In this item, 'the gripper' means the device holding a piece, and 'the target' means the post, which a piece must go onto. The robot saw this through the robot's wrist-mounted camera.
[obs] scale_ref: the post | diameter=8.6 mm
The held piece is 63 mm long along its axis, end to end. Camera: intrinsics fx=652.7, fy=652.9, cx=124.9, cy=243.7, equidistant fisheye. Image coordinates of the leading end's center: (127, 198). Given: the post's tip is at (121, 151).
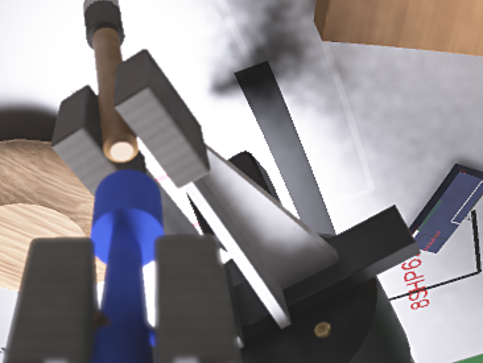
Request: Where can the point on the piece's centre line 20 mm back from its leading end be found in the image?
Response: (127, 250)
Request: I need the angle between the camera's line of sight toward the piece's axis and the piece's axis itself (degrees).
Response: 29
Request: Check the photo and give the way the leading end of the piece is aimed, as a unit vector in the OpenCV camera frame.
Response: [0.01, -0.55, 0.84]
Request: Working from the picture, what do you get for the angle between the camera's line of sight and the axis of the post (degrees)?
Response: 37
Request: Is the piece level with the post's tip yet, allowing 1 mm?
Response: No
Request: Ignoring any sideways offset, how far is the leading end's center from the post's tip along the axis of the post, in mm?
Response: 19 mm
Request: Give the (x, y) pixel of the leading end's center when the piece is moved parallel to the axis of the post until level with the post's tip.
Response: (120, 146)
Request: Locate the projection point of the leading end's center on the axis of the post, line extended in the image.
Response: (129, 204)
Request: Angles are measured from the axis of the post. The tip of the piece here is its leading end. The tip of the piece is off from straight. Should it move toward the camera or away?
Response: toward
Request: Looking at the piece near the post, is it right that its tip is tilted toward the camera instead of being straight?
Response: No
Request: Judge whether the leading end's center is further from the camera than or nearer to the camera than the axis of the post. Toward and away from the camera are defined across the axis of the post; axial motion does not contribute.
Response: Nearer
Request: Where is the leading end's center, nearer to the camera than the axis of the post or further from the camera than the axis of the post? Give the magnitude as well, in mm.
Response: 2 mm nearer
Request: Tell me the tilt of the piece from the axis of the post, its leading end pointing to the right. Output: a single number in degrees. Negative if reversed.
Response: 4
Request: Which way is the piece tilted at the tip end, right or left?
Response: Right
